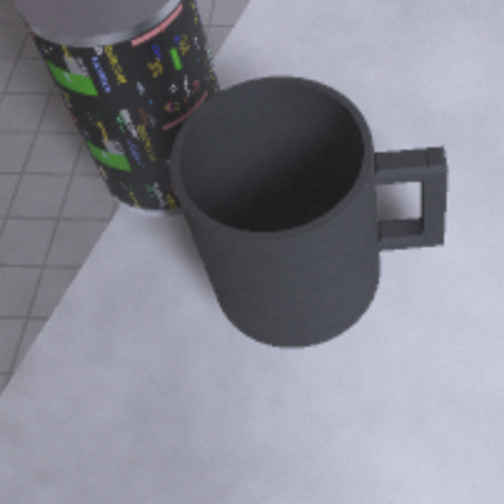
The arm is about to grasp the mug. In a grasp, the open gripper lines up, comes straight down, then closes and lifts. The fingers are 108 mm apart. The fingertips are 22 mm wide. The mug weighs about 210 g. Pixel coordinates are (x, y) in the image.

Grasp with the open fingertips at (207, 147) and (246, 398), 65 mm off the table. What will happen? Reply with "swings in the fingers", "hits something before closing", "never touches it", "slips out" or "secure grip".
hits something before closing
